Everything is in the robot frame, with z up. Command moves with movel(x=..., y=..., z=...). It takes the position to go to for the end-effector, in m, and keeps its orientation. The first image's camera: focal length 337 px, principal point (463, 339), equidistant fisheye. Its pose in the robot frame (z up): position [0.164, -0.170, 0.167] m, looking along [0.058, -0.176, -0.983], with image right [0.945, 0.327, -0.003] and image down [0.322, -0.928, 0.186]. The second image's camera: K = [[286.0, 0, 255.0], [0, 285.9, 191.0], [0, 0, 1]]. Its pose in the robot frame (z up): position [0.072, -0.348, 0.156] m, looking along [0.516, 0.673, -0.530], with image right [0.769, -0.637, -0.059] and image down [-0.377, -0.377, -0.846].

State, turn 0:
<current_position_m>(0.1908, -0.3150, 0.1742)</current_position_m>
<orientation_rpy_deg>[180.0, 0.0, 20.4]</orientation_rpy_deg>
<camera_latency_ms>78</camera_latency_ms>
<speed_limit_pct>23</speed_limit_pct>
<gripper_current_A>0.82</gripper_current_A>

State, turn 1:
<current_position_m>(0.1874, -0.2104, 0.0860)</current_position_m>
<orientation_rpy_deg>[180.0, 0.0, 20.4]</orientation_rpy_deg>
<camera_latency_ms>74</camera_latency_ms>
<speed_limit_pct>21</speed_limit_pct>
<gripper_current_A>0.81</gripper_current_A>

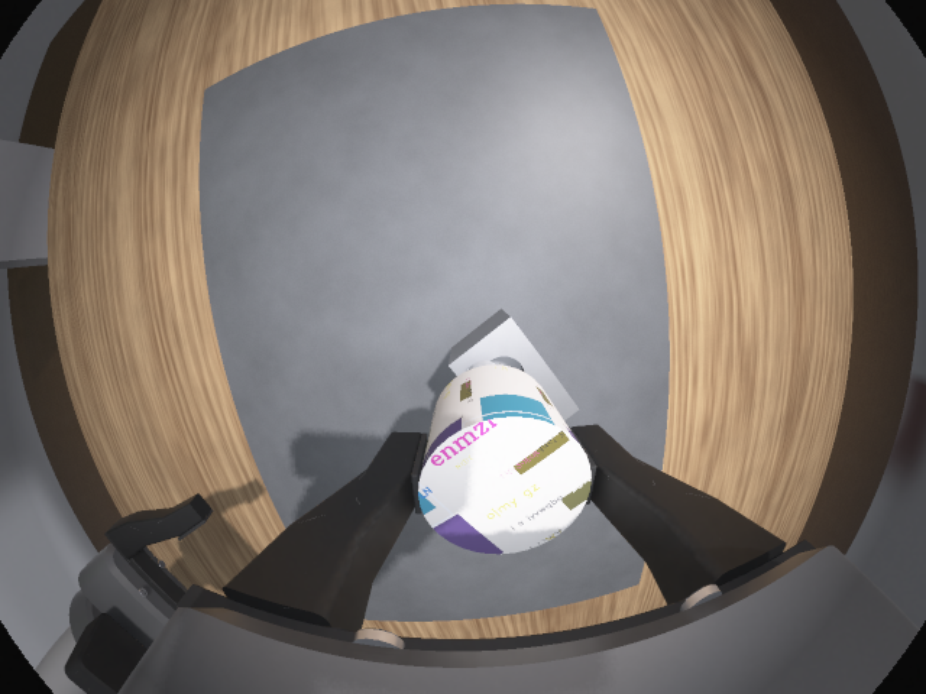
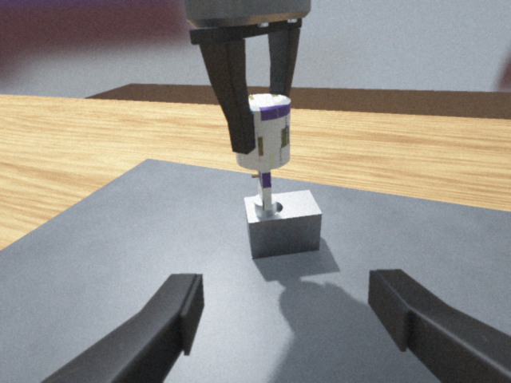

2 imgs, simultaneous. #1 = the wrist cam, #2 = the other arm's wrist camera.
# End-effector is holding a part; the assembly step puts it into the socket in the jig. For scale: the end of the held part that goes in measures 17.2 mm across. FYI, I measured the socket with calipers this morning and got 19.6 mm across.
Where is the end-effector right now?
(0.1874, -0.2104, 0.0860)
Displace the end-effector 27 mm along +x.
movel(x=0.2144, y=-0.2104, z=0.0860)
